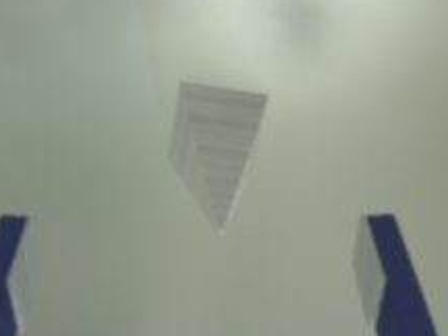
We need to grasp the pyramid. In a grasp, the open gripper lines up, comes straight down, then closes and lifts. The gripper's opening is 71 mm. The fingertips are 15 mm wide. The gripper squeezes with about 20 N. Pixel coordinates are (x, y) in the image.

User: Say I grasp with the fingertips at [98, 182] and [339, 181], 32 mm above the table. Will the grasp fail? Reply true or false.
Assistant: false
